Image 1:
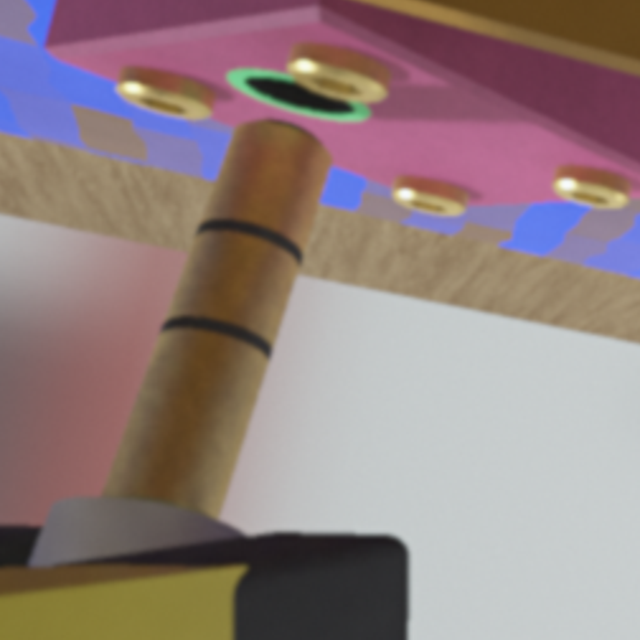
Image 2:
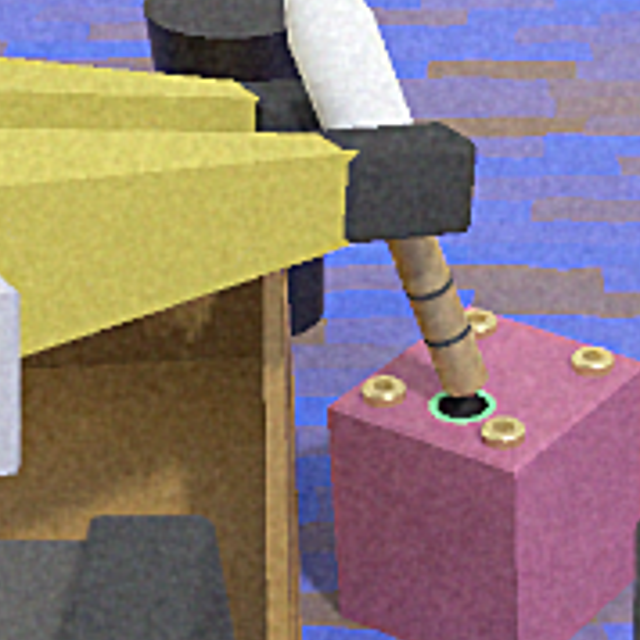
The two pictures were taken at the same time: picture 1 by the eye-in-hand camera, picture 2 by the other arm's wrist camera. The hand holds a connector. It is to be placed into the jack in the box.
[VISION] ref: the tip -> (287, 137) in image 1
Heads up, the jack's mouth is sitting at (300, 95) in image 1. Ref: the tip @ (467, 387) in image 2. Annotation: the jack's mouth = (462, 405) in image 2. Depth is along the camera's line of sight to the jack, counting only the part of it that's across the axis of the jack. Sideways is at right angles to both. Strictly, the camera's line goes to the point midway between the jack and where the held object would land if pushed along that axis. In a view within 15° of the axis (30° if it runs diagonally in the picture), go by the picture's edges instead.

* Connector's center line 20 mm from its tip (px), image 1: (203, 385)
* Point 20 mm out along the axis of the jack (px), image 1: (241, 364)
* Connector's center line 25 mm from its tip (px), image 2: (408, 233)
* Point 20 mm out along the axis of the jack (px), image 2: (458, 274)
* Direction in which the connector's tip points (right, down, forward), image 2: [0.24, 0.76, 0.61]
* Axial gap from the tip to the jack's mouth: 0.0031 m
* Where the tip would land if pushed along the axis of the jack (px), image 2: (468, 406)
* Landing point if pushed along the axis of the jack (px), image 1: (296, 97)

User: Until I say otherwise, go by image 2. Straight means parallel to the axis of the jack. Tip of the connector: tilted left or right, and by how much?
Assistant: Right by 15.9°

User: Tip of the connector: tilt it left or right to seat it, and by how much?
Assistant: Left by 15.9°

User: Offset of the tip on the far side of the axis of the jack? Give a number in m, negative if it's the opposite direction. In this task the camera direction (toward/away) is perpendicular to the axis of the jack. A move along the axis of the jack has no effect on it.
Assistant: -0.0003

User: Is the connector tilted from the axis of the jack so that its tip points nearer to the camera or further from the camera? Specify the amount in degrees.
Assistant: Further, 3.3°

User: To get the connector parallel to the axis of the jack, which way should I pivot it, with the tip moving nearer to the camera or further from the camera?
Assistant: Nearer

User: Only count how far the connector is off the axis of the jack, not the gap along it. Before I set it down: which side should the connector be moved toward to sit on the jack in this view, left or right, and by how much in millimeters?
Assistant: Left, 0.8 millimeters

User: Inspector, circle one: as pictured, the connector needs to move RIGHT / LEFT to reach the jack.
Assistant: Left
